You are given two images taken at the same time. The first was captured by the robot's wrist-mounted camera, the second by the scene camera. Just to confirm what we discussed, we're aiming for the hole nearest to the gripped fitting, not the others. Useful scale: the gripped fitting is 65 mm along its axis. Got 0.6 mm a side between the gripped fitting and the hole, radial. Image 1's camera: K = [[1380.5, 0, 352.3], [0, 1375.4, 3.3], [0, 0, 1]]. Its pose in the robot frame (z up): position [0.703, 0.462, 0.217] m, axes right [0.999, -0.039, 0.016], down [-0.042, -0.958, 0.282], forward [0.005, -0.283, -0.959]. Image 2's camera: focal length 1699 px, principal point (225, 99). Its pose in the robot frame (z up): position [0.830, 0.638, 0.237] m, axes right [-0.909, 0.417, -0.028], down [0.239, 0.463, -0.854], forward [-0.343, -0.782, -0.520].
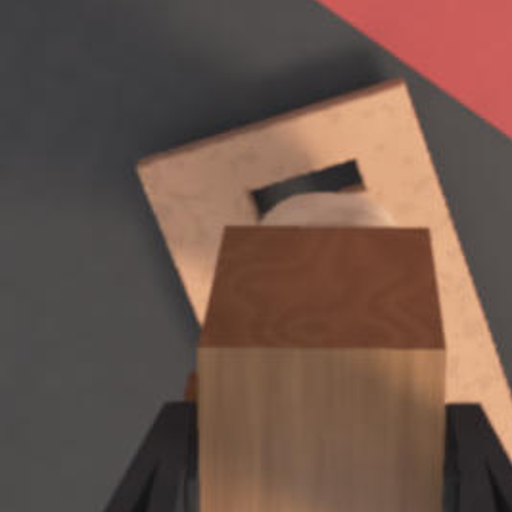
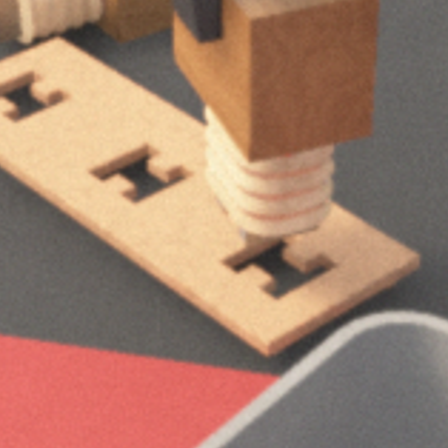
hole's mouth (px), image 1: (319, 225)
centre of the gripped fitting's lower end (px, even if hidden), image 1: (329, 270)
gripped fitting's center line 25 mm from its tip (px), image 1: (326, 346)
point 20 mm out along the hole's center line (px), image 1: (318, 282)
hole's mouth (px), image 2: (279, 262)
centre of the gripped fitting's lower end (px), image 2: (267, 216)
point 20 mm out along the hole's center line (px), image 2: (278, 188)
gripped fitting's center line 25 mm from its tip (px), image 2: (269, 123)
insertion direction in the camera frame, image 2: [0.03, 0.85, 0.52]
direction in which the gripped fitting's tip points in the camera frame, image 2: [0.00, 0.84, 0.55]
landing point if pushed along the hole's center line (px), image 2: (268, 258)
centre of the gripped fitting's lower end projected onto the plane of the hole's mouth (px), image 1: (329, 238)

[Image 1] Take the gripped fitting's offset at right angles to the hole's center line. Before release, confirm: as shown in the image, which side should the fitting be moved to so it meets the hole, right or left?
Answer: Left

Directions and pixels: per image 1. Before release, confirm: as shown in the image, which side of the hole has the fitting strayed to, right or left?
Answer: Right

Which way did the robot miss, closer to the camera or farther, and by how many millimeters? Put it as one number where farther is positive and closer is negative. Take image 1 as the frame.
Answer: +2 mm

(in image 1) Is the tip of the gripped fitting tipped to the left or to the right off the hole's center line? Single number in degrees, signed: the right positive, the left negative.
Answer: 1

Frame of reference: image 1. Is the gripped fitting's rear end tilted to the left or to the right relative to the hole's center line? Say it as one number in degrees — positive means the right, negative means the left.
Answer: -1

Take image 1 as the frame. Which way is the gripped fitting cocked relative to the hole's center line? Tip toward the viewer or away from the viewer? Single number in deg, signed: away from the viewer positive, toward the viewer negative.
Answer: 2

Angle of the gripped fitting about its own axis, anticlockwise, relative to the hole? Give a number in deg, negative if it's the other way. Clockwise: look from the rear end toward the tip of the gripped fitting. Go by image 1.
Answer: -19

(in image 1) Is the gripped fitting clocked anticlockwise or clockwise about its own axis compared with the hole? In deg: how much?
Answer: 19° clockwise

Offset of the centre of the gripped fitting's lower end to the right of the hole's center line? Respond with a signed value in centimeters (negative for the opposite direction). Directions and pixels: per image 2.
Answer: -0.2

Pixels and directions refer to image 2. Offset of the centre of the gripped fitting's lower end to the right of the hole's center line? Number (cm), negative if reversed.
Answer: -0.2
